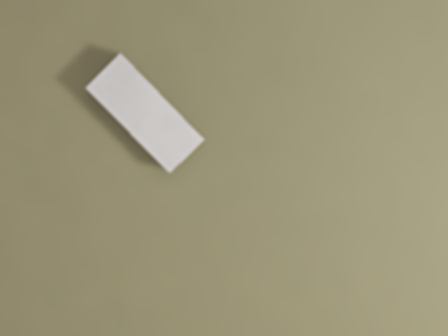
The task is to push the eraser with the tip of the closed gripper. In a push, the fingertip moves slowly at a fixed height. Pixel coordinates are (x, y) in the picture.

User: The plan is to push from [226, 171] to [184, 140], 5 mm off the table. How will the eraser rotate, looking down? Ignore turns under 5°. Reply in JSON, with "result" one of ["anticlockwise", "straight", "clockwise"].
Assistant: {"result": "straight"}
